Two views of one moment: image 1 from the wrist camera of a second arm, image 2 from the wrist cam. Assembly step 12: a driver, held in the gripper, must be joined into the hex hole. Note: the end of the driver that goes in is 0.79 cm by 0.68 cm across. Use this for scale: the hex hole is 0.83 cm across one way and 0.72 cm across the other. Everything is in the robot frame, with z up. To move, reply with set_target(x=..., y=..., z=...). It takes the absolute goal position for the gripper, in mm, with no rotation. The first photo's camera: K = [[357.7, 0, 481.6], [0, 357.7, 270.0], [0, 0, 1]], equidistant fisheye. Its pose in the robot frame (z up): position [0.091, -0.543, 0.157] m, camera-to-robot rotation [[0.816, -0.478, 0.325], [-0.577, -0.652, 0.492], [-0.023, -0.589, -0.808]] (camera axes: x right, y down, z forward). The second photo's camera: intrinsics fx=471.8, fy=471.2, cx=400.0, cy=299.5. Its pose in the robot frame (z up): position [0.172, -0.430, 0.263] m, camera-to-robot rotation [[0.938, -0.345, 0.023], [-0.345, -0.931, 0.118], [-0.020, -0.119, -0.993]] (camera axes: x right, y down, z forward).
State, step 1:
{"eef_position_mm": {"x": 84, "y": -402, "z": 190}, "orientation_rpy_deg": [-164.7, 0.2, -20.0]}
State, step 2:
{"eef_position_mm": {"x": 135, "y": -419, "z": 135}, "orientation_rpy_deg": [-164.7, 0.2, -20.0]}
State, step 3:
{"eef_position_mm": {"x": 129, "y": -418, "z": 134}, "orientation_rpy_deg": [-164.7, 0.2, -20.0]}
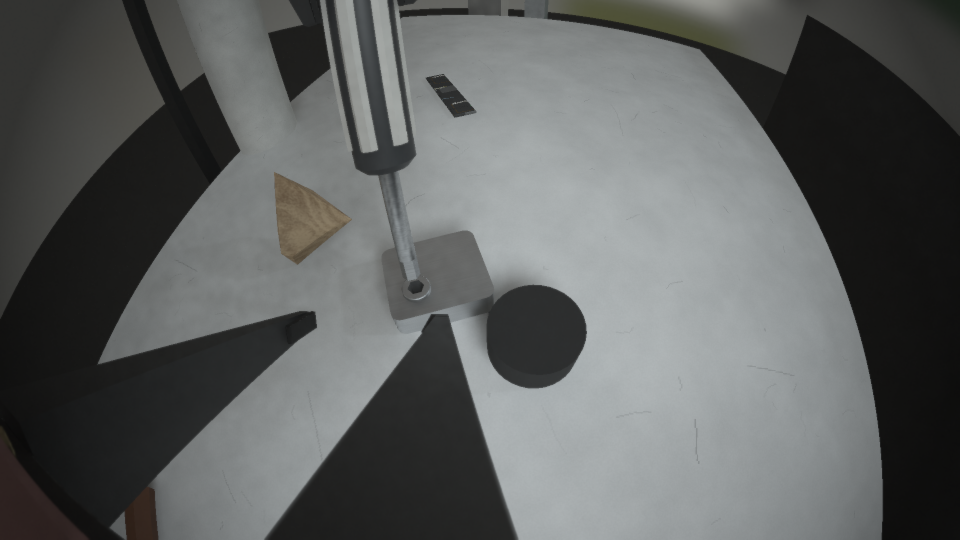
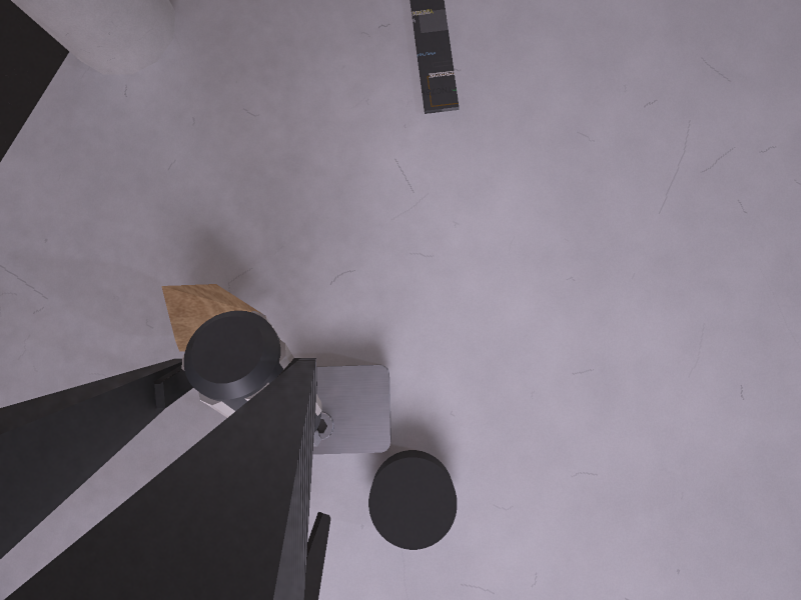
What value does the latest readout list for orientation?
[-164.7, 0.2, -20.0]

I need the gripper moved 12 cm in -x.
set_target(x=9, y=-418, z=134)

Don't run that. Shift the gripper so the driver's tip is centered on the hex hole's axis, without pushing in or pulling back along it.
set_target(x=130, y=-414, z=134)
